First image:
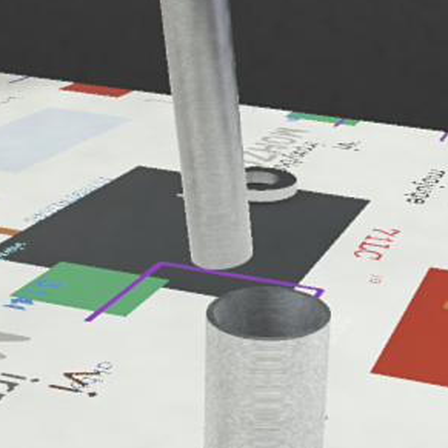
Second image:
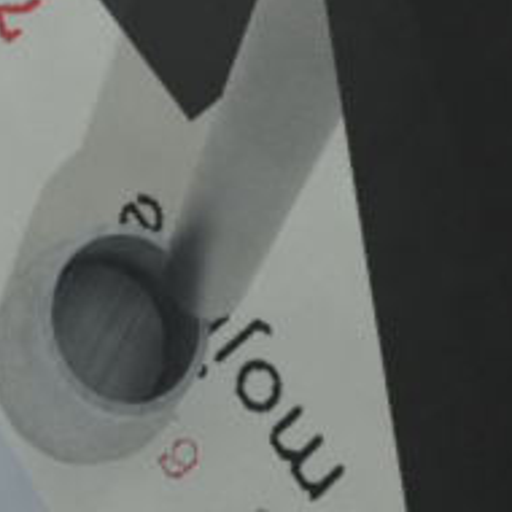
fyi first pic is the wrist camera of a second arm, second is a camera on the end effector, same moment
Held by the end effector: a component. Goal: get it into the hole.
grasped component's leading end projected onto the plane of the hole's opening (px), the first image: (221,298)
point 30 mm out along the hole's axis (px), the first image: (275,151)
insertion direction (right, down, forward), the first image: [-0.08, 0.95, 0.30]
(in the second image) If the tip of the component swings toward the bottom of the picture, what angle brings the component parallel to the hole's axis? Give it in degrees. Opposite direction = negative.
-8
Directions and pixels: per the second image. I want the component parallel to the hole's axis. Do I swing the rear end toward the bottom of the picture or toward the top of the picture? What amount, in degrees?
down, 8°
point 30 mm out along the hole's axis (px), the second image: (160,286)
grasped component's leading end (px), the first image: (222,254)
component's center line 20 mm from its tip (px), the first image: (211,152)
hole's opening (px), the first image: (269,312)
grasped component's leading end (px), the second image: (204,272)
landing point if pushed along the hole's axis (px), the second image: (192,281)
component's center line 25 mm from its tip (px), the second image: (234,205)
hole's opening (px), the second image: (125,316)
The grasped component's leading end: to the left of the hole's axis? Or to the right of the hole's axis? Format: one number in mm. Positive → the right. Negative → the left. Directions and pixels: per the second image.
+9.4
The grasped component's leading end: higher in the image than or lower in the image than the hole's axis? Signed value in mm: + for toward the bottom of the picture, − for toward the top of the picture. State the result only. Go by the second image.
-4.1
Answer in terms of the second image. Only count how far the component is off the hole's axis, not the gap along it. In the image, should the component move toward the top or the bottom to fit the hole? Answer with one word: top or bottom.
bottom
